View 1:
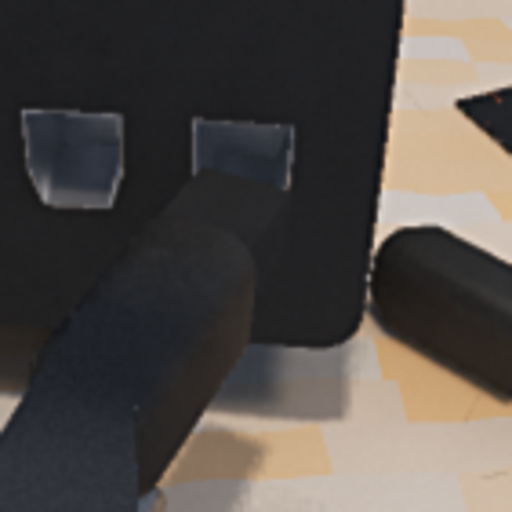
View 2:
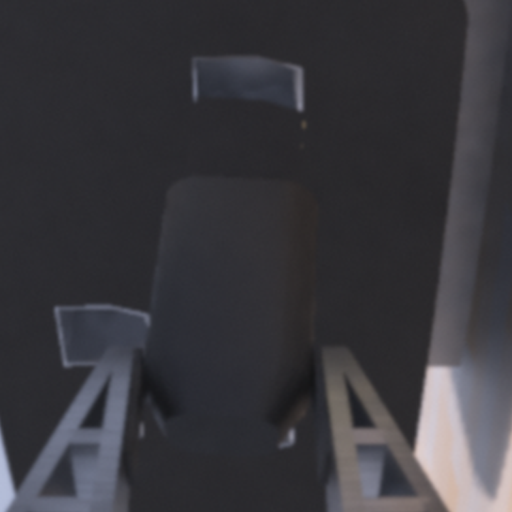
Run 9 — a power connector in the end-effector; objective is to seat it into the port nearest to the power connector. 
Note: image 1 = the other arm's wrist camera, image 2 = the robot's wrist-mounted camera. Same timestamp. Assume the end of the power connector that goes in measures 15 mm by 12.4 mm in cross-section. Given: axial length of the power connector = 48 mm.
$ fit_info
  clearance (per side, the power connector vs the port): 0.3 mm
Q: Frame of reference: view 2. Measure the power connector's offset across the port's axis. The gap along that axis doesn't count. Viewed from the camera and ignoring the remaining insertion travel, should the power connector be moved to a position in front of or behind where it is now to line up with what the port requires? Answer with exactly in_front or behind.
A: behind

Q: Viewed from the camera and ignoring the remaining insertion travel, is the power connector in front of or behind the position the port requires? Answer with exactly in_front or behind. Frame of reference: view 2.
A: in_front

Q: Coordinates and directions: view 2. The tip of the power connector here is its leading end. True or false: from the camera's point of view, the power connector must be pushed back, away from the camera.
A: True

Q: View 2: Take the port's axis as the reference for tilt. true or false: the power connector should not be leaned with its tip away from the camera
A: false

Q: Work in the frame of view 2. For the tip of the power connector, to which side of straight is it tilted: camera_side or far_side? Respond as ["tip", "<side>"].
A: ["tip", "camera_side"]

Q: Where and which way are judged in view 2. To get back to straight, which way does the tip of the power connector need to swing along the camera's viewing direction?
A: Away from the camera

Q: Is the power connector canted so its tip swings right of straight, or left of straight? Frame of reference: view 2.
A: Right
